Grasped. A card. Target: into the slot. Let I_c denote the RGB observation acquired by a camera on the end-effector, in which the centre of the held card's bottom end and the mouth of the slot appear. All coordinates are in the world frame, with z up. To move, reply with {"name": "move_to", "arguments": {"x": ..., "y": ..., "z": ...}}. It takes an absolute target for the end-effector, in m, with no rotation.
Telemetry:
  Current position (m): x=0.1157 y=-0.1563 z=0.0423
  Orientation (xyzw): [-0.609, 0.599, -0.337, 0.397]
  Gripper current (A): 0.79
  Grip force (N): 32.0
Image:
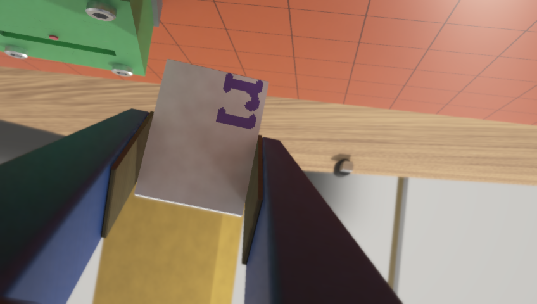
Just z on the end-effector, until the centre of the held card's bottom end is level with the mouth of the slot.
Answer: {"name": "move_to", "arguments": {"x": 0.1157, "y": -0.1563, "z": 0.0402}}

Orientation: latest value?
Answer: [-0.609, 0.599, -0.337, 0.397]

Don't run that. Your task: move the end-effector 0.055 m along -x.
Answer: {"name": "move_to", "arguments": {"x": 0.0607, "y": -0.1563, "z": 0.0423}}
